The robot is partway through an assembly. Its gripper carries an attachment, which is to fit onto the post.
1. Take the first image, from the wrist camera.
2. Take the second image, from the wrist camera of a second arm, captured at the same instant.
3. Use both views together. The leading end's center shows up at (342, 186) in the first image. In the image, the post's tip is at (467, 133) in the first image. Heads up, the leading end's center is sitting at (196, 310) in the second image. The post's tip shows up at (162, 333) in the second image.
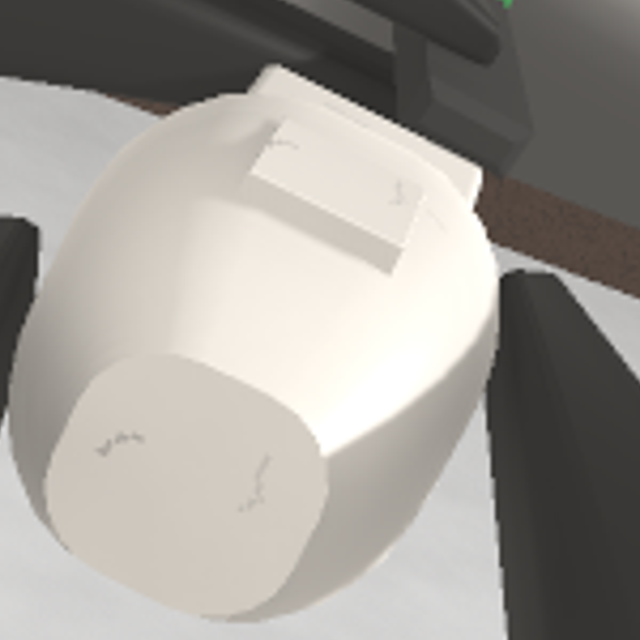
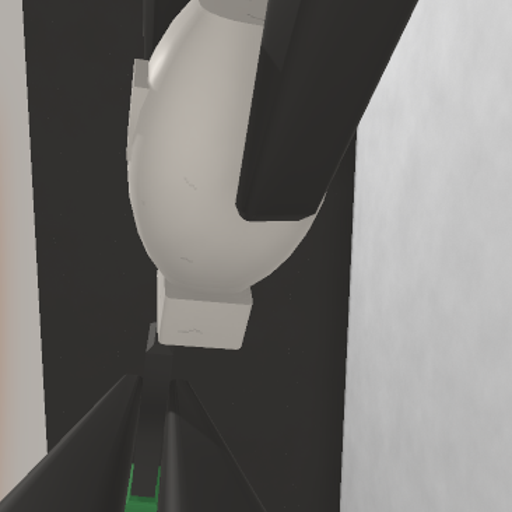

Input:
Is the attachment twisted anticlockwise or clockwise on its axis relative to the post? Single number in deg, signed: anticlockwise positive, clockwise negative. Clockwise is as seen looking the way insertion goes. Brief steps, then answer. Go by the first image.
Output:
Across its leading end, its midline runs from (234, 132) to (450, 240)
Matched to the post, that would run from (239, 122) to (444, 249)
So it's rolled about 6° anticlockwise
Final answer: +6

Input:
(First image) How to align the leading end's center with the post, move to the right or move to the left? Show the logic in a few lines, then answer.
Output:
Leading end at (342, 186), post at (467, 133)
Gap along the axis ≈ 9.2 mm
Pushed straight on, it lands at (343, 134)
Its miss has a component of 124.1 px to the left
Scale that way ≈ 14.08 px/mm
Offset = 124.1 / 14.08 = 8.8 mm
Final answer: right

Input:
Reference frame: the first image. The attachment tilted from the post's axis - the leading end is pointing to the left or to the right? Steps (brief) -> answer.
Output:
Leading end at (342, 186)
30 mm back along its center line: (241, 380)
If it were straight, that would be at (338, 417)
The difference has a component of 94.6 px to the left
At about 19.3 px/mm, that's 94.6 / 19.3 = 4.9 mm
Its rear end leans asin(4.9 / 30) = 9° that way, so its leading end points to the right
Final answer: right

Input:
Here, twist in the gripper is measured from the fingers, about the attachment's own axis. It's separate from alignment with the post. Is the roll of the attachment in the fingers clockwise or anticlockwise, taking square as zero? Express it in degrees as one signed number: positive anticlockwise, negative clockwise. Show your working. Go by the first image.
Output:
Across its leading end, its midline runs from (234, 132) to (450, 240)
Square in the fingers, that would run from (224, 166) to (461, 206)
So it's rolled about 18° clockwise
Final answer: -18

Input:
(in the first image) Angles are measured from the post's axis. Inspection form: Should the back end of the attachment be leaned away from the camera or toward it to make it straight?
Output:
The back end should be leaned 4° away from the camera.

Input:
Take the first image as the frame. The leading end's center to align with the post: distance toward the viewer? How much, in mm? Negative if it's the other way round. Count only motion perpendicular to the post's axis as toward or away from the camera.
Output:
-0.5
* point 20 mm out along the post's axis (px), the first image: (484, 255)
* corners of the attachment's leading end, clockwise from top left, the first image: (269, 59), (487, 169), (413, 310), (199, 203)
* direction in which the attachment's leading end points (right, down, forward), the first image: [0.09, -0.24, 0.97]
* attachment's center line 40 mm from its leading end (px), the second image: (253, 22)
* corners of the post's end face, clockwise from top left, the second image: (157, 321), (169, 323), (167, 345), (153, 343)
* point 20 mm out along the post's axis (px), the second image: (176, 216)
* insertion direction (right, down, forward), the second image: [-0.14, 0.87, 0.46]
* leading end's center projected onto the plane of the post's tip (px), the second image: (188, 362)

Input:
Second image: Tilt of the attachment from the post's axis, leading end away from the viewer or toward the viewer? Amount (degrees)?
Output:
away, 10°

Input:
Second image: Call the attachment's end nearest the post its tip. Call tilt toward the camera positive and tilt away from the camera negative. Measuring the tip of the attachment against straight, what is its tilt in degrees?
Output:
-10°
